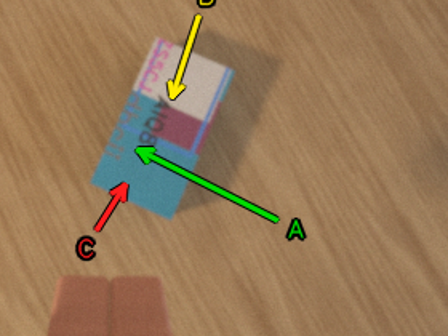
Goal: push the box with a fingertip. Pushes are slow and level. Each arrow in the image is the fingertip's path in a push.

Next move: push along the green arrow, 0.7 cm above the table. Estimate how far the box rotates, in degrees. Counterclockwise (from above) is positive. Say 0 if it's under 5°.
-46
